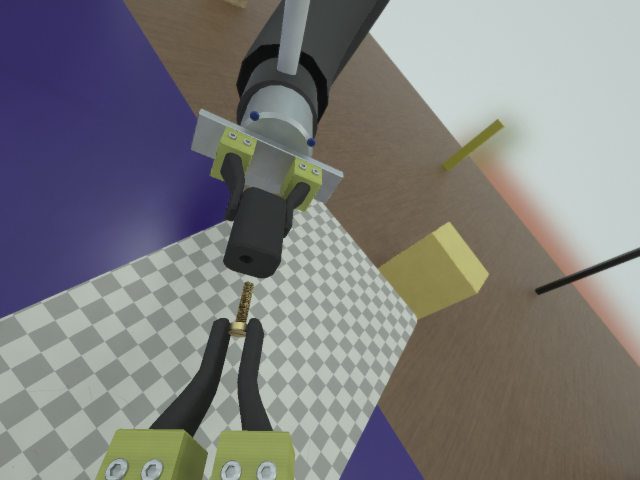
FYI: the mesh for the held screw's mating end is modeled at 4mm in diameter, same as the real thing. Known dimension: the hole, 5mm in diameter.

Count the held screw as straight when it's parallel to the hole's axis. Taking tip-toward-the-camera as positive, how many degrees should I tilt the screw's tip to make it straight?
-7.5 degrees

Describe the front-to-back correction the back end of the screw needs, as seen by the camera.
Leaning toward the camera

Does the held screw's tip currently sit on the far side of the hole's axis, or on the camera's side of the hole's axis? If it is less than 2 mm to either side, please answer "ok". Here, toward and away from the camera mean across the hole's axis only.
Far side

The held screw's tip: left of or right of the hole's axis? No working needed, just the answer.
Right

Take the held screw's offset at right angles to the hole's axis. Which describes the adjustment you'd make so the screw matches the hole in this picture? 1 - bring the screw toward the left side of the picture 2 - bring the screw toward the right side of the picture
1

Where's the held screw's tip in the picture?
(249, 284)

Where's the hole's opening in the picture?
(245, 260)

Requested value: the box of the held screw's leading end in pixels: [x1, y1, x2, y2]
[243, 281, 254, 286]

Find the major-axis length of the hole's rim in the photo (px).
13

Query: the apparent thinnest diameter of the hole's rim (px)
8

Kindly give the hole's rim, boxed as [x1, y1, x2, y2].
[239, 256, 252, 264]

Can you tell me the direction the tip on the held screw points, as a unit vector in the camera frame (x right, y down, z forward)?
[0.05, -0.78, 0.62]

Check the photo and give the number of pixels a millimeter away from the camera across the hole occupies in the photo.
1.6

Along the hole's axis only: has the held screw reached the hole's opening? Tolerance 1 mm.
No

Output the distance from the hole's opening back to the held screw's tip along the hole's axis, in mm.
9.1

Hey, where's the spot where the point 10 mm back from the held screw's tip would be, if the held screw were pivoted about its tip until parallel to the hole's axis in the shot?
(244, 306)

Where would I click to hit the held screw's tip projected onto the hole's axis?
(242, 278)

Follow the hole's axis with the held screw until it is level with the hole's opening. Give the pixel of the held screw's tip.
(252, 266)

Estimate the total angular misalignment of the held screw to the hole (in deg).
7.7
